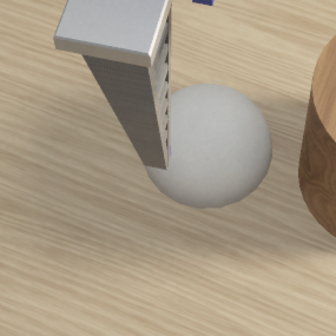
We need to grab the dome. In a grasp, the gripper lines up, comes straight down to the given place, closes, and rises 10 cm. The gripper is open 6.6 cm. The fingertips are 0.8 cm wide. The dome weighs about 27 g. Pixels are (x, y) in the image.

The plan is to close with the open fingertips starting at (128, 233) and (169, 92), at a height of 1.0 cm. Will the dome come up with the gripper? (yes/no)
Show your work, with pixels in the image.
Way in: a finger hits the dome at (178, 90).
Answer: no
